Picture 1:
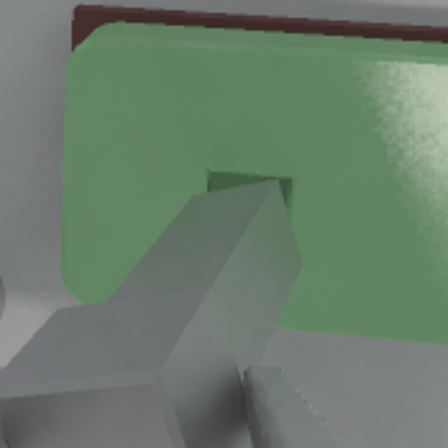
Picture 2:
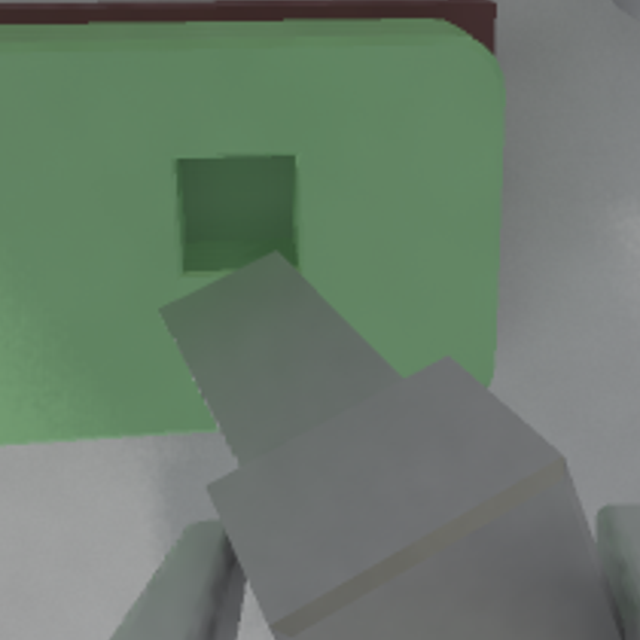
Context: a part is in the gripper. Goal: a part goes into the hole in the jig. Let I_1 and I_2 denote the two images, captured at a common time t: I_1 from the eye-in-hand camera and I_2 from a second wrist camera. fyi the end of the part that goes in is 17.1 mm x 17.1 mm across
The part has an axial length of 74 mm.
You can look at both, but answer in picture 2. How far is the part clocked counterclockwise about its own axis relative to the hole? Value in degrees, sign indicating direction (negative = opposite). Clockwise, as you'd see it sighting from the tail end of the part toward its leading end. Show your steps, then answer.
Across its leading end, its midline runs from (185, 363) to (300, 304)
Matched to the hole, that would run from (179, 342) to (305, 325)
So it's rolled about 21° counterclockwise
So: 21

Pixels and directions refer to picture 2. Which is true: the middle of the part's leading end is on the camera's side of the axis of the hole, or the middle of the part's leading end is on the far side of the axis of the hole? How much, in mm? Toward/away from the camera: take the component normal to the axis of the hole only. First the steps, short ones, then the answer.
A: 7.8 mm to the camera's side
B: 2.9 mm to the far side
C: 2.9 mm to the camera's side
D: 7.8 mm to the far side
Picture 2: leading end at (243, 333), hole at (238, 215)
Picture 1: leading end at (247, 228), hole at (247, 215)
Let g be the gap along the axis, d the offset away from picture 2's camera, and s the offset to the right in picture 2
s ≈ 0.1 mm
In picture 2 it looks 15.7 mm out along the axis: 0.3 g + 0.95 d = 15.7
In picture 1 it looks 2.6 mm out along the axis: 0.36 g - 0.93 d - 0.03 s = 2.6
Solving: g = 27.5 mm, d = 7.8 mm
So: D

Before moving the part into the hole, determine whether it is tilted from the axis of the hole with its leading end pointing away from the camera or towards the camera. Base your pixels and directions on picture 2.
Away

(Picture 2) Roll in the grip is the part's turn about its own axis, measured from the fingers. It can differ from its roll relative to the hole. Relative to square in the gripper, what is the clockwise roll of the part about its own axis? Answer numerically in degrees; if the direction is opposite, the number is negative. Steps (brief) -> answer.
Across its leading end, its midline runs from (185, 363) to (300, 304)
Square in the fingers, that would run from (179, 344) to (305, 323)
So it's rolled about 19° counterclockwise
So: -19
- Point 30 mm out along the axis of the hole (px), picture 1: (244, 272)
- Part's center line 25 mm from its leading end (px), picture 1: (211, 288)
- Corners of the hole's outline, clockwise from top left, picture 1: (208, 172), (292, 179), (285, 257), (203, 249)
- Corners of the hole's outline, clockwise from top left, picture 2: (174, 160), (296, 156), (299, 268), (182, 273)
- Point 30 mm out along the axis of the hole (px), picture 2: (241, 286)
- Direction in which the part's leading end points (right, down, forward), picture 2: [-0.36, -0.26, 0.90]
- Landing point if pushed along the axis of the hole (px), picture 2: (240, 263)
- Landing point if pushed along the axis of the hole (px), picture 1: (249, 181)

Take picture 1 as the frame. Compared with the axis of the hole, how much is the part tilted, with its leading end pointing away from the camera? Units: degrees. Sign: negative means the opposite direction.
-3

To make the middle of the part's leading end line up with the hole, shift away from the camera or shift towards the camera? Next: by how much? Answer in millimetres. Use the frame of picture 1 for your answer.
Away, 7.7 mm

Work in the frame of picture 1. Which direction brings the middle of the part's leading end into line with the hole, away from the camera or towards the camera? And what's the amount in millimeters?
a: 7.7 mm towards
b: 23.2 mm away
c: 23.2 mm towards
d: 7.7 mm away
d
